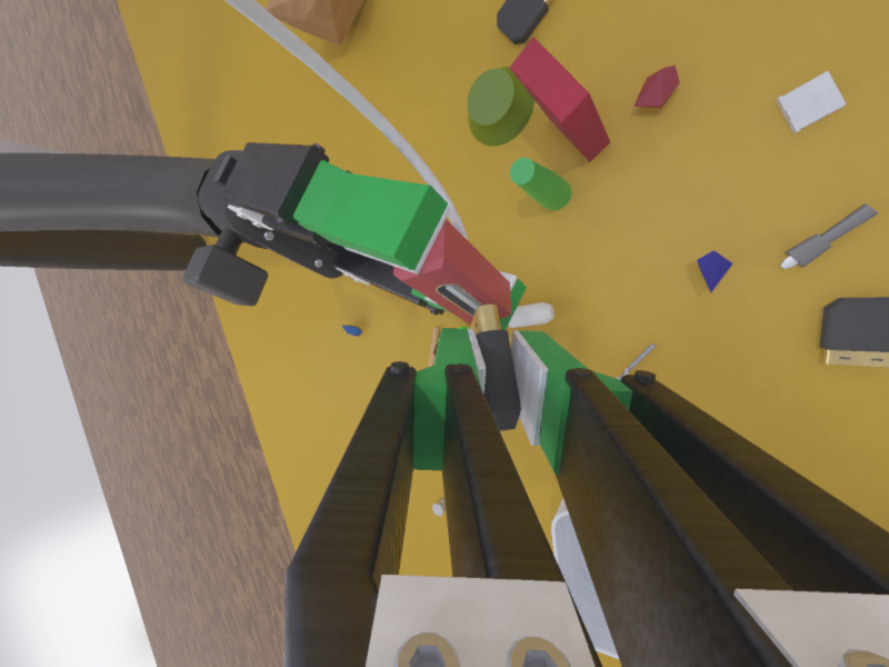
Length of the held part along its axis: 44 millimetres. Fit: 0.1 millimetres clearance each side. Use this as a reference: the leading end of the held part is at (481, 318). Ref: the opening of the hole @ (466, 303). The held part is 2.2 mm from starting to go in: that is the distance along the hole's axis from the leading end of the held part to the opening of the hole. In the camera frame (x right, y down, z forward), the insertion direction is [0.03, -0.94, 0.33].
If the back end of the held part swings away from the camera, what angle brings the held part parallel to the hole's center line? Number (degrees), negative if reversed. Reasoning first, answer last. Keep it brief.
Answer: Leading end at (481, 318)
30 mm back along its center line: (493, 394)
If it were straight, that would be at (482, 393)
The difference has a component of 1.2 px farther from the camera
At about 0.52 px/mm, that's 1.2 / 0.52 = 2.3 mm
Its back end leans asin(2.3 / 30) = 4° that way, so its leading end points closer to the camera
Answer: -4
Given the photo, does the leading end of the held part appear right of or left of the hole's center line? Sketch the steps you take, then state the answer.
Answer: Leading end at (481, 318), hole at (466, 303)
Gap along the axis ≈ 2.2 mm
Pushed straight in, it lands at (481, 313)
Its miss has a component of 14.9 px right
Scale that way ≈ 2.6 px/mm
Offset = 14.9 / 2.6 = 5.7 mm
Answer: Right
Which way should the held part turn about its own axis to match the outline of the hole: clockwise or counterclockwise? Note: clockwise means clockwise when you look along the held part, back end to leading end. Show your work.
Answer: Across its leading end, its midline runs from (472, 319) to (491, 317)
Matched to the hole, that would run from (473, 321) to (490, 315)
So it's rolled about 35° clockwise
Answer: Counterclockwise
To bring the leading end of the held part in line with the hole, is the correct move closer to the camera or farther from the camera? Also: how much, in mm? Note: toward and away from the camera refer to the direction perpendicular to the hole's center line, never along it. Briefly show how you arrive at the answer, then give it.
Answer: Leading end at (481, 318), hole at (466, 303)
Gap along the axis ≈ 2.2 mm
Pushed straight in, it lands at (481, 313)
Its miss has a component of 10.7 px farther from the camera
Scale that way ≈ 1.06 px/mm
Offset = 10.7 / 1.06 = 10.1 mm
Answer: Closer, 10.1 mm
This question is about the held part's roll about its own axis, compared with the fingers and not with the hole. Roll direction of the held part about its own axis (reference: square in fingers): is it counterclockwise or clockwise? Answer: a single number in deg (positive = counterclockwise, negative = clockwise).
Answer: 0
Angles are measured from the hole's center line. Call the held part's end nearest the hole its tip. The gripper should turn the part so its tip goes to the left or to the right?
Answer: So the tip goes to the right.
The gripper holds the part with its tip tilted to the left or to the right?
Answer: The tip is tilted to the left.
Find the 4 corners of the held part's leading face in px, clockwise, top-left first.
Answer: (477, 305), (498, 302), (485, 329), (468, 331)
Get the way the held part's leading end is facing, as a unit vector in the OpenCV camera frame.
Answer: [-0.12, -0.96, 0.27]
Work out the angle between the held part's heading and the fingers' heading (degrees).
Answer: 59°
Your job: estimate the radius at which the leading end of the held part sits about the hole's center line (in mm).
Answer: 11.6 mm
